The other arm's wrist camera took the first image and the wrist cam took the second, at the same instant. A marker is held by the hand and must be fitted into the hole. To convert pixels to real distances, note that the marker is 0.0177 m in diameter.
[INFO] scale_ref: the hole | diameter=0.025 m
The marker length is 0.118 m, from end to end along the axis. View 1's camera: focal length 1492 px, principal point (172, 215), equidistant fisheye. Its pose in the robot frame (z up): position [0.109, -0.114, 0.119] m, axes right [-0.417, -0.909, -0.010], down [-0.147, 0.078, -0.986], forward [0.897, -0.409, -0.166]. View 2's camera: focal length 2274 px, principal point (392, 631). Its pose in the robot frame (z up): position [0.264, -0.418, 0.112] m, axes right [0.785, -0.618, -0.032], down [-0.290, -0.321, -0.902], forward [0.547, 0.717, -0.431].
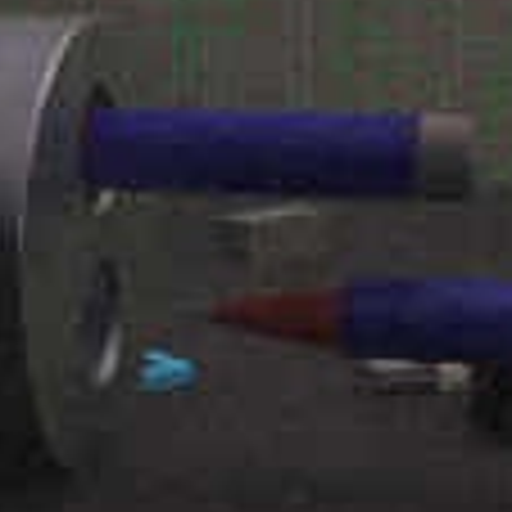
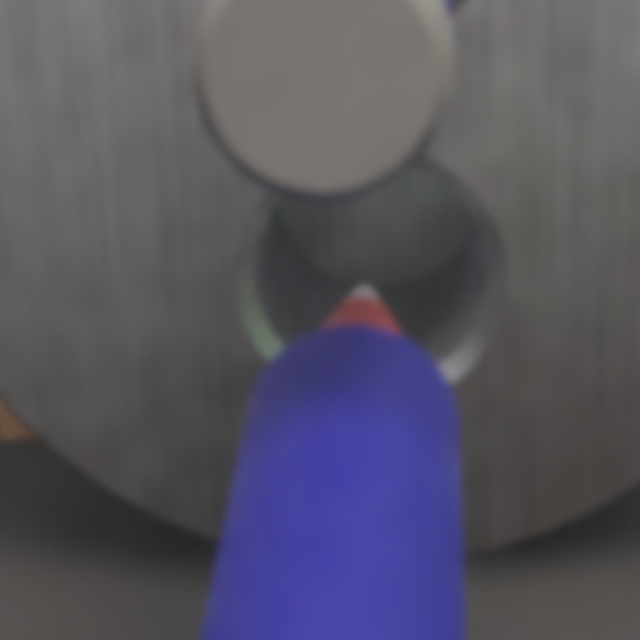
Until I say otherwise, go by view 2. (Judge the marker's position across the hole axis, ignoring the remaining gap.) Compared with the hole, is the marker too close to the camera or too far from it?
Too close

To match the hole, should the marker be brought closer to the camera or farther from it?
Farther

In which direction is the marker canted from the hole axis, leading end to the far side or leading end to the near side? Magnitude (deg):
Far side, 0.1°
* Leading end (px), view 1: (174, 310)
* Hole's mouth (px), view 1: (102, 322)
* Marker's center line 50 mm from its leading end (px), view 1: (406, 320)
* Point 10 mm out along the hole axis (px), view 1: (146, 324)
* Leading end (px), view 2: (364, 293)
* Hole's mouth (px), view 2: (370, 279)
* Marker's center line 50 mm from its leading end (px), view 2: (348, 481)
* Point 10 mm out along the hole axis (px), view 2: (368, 308)
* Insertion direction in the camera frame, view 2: [0.02, -0.43, 0.90]
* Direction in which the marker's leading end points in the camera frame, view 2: [0.01, -0.43, 0.90]
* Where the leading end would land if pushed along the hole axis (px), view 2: (368, 247)
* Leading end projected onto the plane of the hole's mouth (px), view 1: (102, 306)
